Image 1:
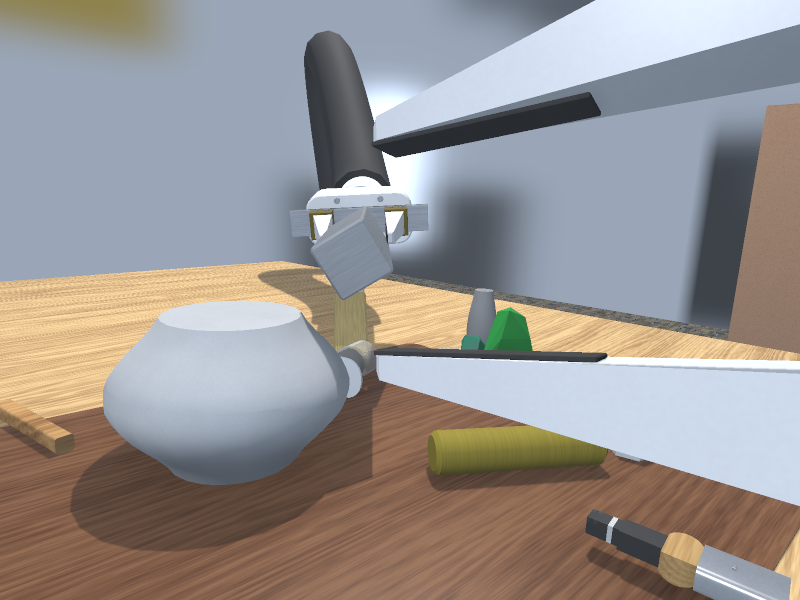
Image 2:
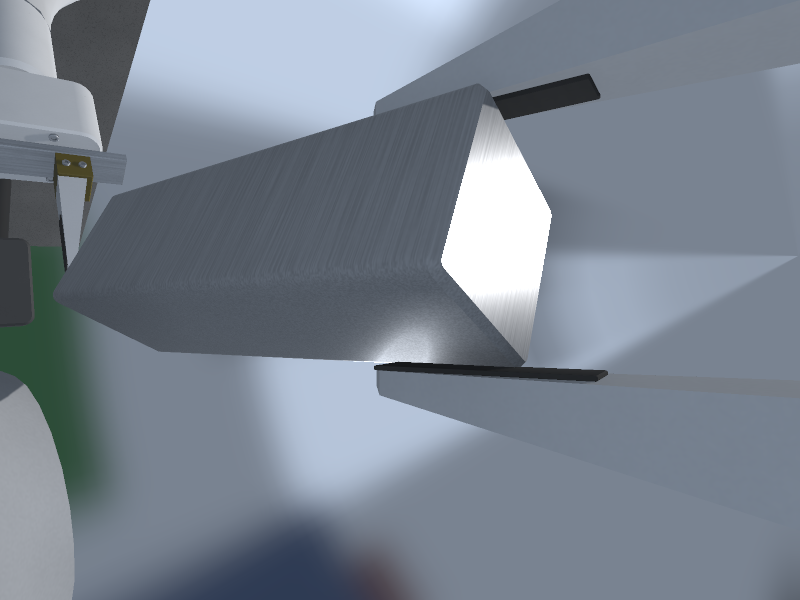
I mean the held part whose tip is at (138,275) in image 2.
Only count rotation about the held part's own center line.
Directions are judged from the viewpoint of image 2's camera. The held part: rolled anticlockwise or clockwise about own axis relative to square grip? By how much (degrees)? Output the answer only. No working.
Clockwise, 28.0 deg

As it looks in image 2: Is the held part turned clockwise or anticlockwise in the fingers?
Clockwise

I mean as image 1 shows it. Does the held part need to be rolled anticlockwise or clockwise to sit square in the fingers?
Clockwise
